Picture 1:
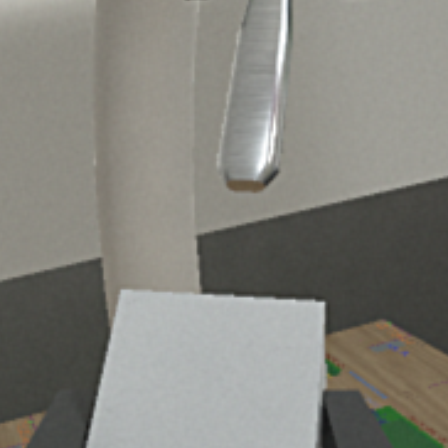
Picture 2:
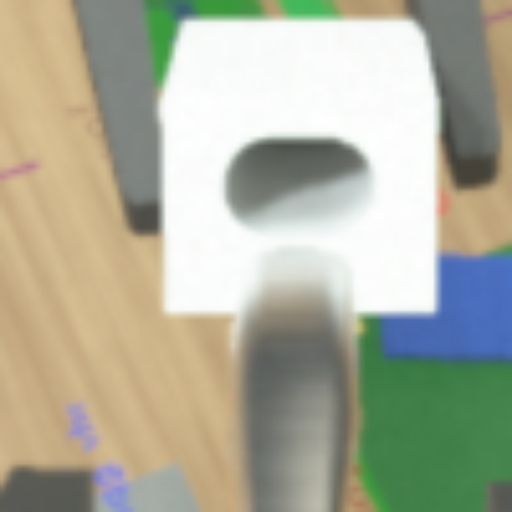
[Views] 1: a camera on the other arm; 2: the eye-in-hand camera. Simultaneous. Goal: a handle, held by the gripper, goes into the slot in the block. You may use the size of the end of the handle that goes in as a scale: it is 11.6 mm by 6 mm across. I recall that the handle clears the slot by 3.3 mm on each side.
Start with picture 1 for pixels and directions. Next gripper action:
It's lined up and straight, so guide it straight in.
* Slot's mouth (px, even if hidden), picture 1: [227, 330]
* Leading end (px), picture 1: [245, 185]
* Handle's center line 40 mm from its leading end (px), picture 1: [266, 33]
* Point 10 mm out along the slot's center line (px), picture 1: [234, 278]
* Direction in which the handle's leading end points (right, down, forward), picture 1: [-0.13, 0.76, -0.64]
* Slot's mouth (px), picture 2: [299, 186]
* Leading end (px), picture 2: [296, 262]
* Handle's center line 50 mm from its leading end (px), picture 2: [289, 488]
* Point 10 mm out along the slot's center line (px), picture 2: [298, 215]
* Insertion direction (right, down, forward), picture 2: [0.01, -0.21, 0.98]
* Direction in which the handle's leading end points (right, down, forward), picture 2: [0.01, -0.21, 0.98]
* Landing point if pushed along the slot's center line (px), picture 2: [299, 175]
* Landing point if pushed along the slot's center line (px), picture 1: [226, 325]
